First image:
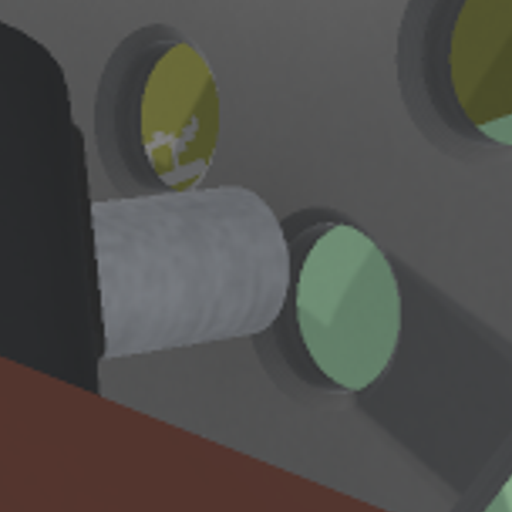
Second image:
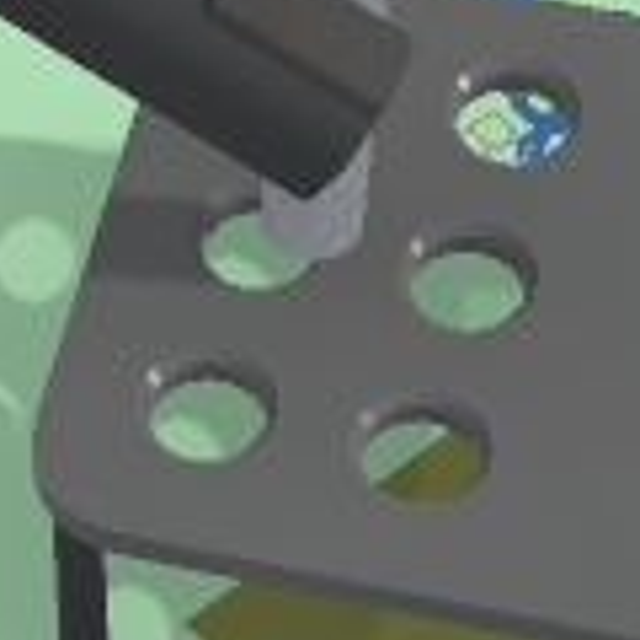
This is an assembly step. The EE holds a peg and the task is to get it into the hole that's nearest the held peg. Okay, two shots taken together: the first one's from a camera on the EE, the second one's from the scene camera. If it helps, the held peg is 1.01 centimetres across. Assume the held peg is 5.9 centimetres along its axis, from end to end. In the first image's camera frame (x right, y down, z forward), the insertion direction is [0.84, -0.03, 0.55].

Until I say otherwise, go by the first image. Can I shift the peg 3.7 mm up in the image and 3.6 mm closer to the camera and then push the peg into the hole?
No. That move goes the wrong way. Tilt the peg's rear end 4° up in the image and 6° closer to the camera, pivoting on its tip. Shift the peg 3.7 mm down in the image and 3.6 mm closer to the camera. Then guide it straight in.
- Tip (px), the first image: [252, 258]
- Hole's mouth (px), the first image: [320, 309]
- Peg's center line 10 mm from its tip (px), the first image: [132, 275]
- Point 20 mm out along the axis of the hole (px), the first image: [90, 326]
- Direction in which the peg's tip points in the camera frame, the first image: [0.88, -0.11, 0.46]
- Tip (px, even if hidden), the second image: [310, 231]
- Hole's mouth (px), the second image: [259, 235]
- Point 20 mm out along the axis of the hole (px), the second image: [260, 103]
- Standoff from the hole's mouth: 2.3 mm
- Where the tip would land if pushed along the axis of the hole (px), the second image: [310, 245]
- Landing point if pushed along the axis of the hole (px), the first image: [277, 257]
